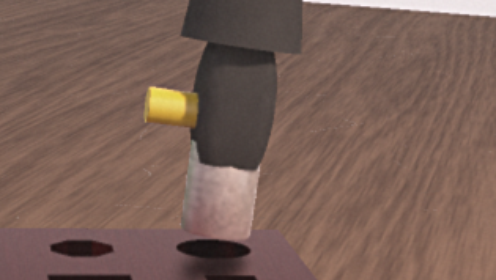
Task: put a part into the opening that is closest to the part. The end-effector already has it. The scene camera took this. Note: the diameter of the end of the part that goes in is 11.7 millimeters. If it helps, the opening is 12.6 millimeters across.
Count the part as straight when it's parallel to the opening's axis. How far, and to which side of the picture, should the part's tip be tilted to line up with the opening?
5° to the right
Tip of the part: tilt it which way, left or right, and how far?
5° to the right
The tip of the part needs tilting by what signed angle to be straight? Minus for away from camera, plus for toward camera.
-5°
